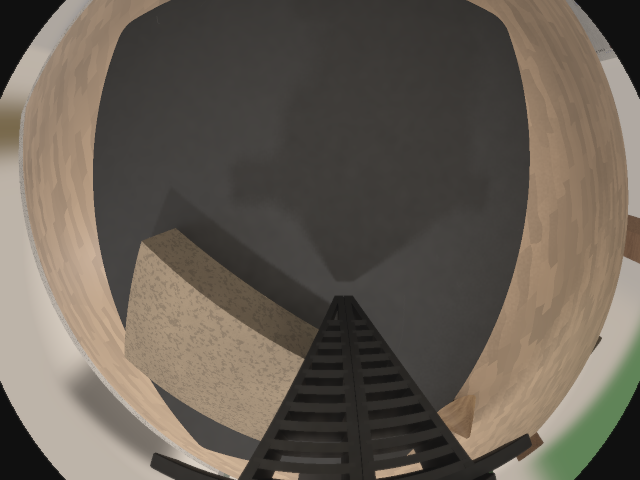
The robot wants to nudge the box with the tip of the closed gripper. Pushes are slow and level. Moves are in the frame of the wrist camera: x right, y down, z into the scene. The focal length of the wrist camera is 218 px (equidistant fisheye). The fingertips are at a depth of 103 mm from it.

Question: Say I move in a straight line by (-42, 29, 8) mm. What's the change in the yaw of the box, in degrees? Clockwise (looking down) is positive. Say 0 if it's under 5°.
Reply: 0

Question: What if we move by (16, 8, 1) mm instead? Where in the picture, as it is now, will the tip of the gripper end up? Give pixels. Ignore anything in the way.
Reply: (374, 311)

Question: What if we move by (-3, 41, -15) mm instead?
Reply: (336, 385)
